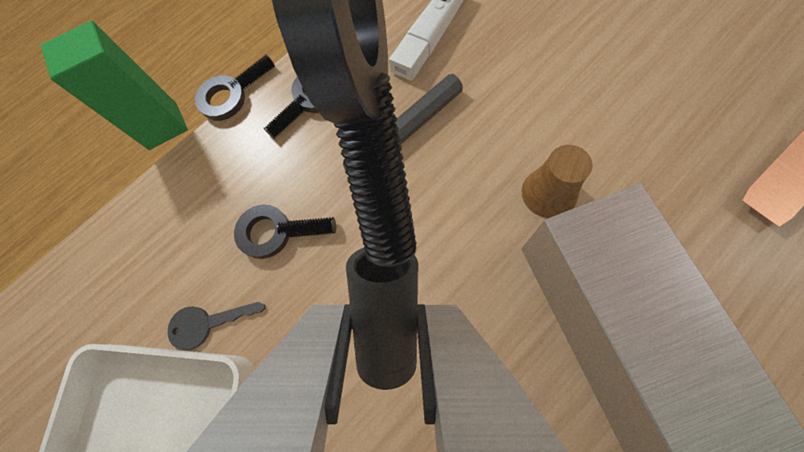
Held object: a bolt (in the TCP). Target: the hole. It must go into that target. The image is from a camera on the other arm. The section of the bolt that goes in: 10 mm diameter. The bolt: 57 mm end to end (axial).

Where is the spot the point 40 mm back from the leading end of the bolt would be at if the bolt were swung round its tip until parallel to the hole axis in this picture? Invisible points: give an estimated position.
(385, 12)
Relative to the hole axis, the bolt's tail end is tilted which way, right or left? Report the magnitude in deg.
Left, 8°
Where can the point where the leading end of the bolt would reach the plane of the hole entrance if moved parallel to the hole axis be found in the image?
(392, 263)
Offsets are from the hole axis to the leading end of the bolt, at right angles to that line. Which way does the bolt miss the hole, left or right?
right
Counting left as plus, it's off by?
-2 mm
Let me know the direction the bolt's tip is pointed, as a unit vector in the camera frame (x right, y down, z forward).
[0.15, 0.83, 0.54]
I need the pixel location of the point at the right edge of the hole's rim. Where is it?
(408, 263)
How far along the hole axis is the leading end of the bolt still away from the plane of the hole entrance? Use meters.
0.003 m
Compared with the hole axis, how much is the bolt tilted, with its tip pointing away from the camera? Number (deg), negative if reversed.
1
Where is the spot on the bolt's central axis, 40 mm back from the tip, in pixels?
(344, 16)
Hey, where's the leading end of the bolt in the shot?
(391, 252)
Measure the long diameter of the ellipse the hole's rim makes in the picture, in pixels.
53 px
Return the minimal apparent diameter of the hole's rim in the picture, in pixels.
32 px
